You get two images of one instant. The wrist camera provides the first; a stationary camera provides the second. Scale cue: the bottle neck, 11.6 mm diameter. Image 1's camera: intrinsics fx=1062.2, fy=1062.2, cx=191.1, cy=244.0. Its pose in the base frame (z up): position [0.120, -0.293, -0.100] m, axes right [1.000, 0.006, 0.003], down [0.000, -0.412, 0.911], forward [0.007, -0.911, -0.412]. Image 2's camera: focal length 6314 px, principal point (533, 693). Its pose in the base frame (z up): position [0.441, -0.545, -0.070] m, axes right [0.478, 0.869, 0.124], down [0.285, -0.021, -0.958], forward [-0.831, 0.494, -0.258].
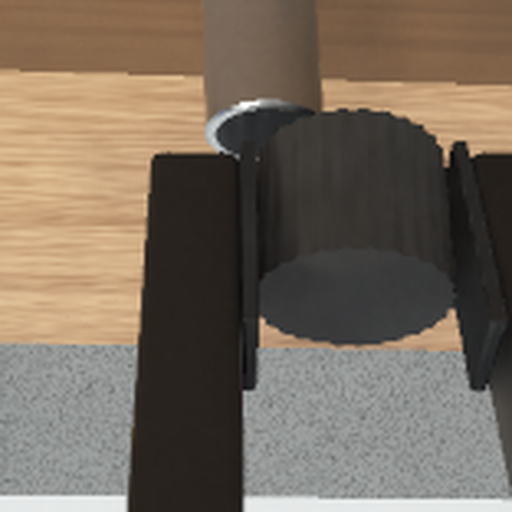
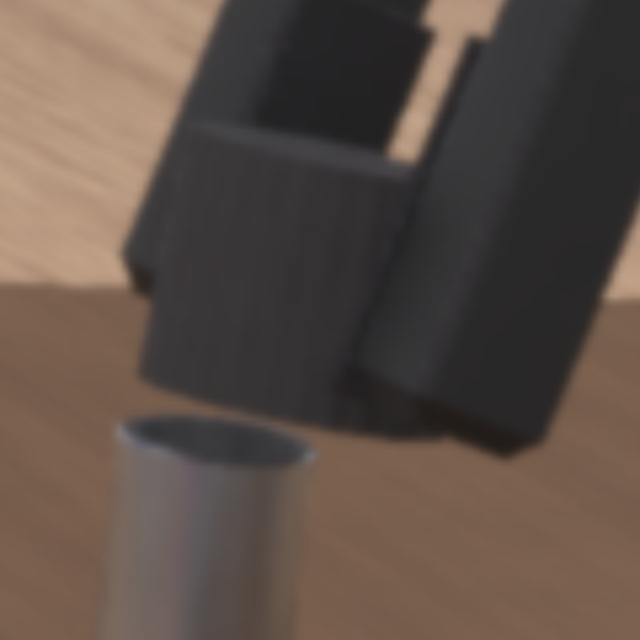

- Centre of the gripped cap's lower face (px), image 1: (348, 167)
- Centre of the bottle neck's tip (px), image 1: (264, 134)
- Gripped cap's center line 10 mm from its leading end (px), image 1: (351, 258)
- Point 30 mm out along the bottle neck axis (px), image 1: (275, 442)
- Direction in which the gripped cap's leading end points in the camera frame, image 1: [0.05, -0.85, 0.52]
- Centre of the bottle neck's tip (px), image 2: (217, 437)
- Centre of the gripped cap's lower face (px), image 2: (290, 407)
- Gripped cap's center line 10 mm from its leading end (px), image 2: (326, 232)
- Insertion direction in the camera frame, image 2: [-0.12, 0.96, 0.26]
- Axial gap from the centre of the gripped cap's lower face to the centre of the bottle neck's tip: 3.8 mm
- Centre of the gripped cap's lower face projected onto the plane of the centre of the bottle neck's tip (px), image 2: (283, 472)
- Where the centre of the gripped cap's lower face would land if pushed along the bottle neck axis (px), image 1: (346, 132)

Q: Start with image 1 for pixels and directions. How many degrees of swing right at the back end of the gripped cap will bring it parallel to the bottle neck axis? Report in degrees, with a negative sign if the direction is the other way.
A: +2

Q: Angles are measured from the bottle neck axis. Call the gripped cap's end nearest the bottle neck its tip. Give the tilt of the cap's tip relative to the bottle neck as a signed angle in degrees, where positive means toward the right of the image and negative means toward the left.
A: +2°

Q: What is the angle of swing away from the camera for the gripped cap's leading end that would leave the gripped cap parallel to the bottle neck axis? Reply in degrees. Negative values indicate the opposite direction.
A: -8

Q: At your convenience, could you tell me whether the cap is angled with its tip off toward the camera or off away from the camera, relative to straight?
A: Away

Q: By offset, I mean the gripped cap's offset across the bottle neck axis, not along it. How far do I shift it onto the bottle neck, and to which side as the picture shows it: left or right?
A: 7.8 mm to the left

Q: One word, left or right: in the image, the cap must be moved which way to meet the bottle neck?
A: left
